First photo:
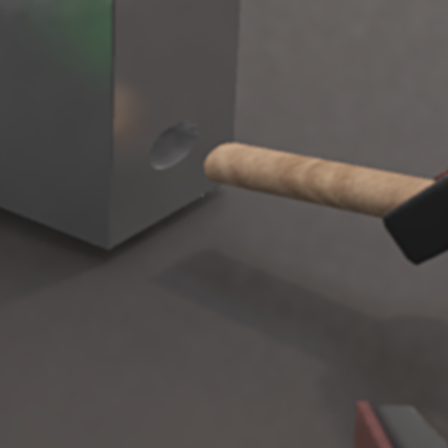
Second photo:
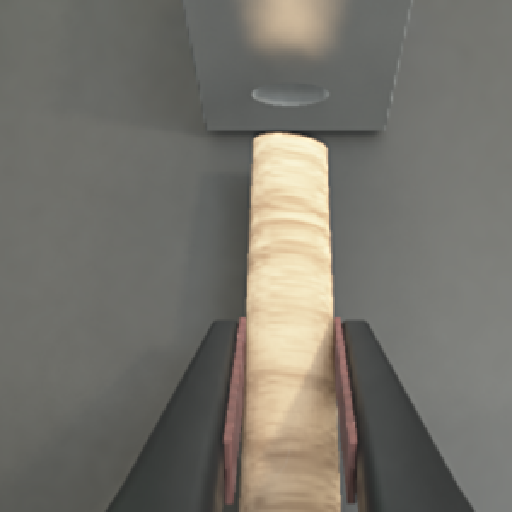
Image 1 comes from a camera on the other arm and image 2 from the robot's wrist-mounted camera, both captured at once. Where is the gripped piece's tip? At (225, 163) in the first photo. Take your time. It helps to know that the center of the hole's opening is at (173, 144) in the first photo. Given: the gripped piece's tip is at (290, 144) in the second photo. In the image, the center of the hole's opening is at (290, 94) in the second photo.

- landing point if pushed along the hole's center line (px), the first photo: (173, 146)
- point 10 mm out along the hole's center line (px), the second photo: (290, 134)
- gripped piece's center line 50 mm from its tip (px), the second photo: (290, 389)
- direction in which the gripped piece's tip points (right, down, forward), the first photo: [-0.74, -0.12, 0.66]
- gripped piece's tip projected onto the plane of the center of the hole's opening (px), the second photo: (290, 95)
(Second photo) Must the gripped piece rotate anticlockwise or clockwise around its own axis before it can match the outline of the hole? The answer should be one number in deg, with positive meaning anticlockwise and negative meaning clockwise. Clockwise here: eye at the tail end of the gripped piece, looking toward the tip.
14
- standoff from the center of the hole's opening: 12.3 mm
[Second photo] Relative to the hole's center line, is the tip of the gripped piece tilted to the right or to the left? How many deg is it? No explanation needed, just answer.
0°
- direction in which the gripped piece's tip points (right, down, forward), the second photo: [0.00, -0.78, 0.62]
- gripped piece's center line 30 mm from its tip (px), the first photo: (369, 192)
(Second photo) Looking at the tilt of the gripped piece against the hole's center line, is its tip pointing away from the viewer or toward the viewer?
away
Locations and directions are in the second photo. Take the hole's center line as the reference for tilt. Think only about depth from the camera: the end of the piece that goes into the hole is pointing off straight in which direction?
Away from the camera
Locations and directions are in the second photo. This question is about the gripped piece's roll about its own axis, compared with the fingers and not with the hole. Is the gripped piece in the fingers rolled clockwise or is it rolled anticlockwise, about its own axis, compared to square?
clockwise
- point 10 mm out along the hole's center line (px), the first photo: (216, 158)
